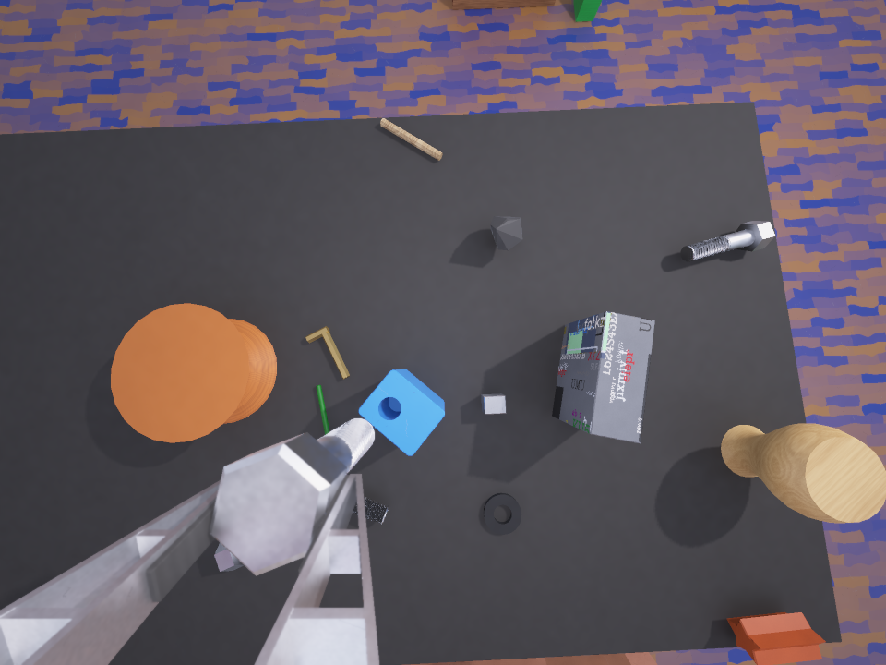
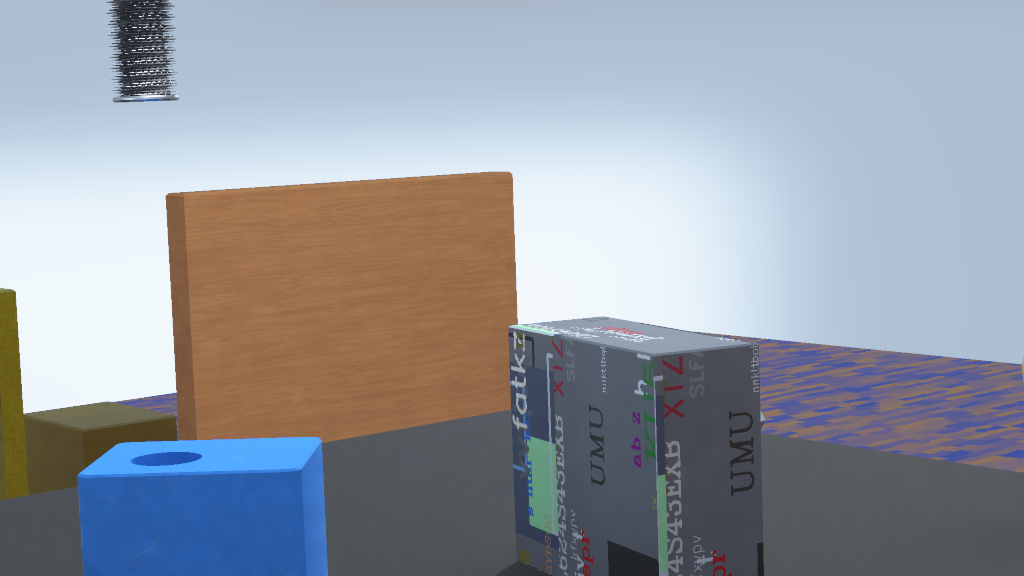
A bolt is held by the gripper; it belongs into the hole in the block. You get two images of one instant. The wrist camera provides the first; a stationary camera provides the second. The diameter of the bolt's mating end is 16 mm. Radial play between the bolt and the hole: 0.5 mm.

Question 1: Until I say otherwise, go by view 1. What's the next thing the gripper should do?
It's lined up and straight, so slide it straight in.
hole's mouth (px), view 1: [389, 408]
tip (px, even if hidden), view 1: [358, 435]
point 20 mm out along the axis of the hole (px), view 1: [384, 412]
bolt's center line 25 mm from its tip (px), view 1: [340, 449]
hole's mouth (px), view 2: [166, 458]
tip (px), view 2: [146, 101]
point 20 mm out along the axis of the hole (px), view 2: [161, 375]
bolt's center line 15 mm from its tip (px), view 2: [142, 36]
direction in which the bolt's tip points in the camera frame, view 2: [0.04, 0.99, 0.10]
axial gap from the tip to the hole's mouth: 8.5 cm
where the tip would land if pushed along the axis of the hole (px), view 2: [166, 458]
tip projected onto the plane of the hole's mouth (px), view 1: [389, 408]
